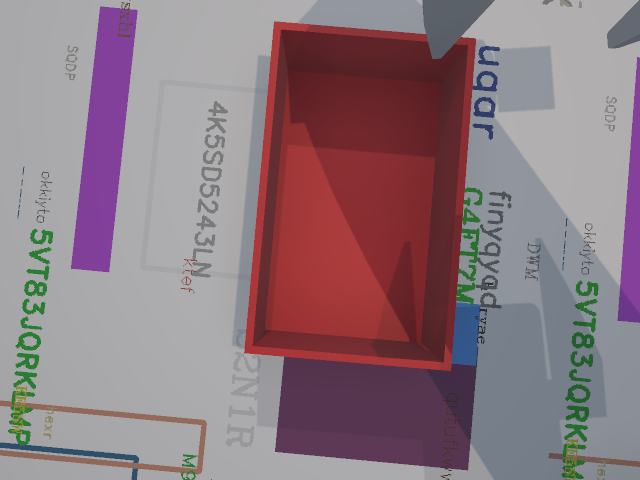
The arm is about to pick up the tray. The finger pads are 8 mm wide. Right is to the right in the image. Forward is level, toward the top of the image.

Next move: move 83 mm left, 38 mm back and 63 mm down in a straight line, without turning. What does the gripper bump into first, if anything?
The tray
